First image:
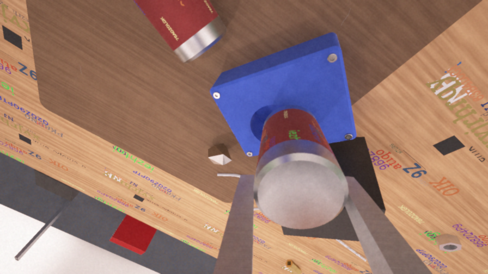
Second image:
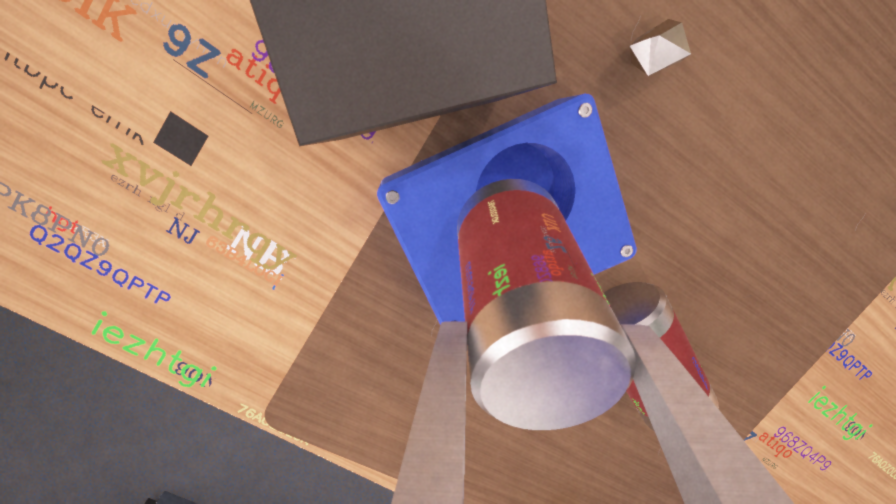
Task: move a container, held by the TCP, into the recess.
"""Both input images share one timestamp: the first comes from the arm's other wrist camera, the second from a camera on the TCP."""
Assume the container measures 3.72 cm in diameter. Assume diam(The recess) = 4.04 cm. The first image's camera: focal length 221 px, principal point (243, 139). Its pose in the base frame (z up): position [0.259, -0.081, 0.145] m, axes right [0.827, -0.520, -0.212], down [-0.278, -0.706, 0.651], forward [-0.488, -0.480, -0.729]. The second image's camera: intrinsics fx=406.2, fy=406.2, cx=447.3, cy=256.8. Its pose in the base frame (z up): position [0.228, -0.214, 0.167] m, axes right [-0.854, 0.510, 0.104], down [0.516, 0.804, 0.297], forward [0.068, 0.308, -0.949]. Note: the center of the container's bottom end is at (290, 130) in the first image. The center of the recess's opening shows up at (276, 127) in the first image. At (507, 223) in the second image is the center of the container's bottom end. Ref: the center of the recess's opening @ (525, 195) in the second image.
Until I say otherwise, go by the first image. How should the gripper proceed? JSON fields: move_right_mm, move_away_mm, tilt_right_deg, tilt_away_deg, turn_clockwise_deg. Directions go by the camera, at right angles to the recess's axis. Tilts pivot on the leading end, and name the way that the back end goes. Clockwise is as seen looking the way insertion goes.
{"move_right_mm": -10.1, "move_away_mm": 8.3, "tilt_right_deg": -4, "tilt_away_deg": 18, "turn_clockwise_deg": 0}
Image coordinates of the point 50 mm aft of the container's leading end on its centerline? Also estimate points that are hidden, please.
(295, 167)
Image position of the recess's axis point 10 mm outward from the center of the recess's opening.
(274, 135)
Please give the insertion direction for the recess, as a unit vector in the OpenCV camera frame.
[0.21, -0.65, 0.73]
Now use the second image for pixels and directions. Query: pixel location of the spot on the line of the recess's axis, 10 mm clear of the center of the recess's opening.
(533, 199)
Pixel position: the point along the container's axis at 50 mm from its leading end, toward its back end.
(534, 317)
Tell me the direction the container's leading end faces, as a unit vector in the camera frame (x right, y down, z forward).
[-0.03, -0.57, 0.82]
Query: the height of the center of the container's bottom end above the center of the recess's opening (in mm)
12.2 mm
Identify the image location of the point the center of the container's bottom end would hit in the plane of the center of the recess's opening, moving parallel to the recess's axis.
(499, 216)
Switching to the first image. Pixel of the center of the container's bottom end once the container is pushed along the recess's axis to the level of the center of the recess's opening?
(291, 120)
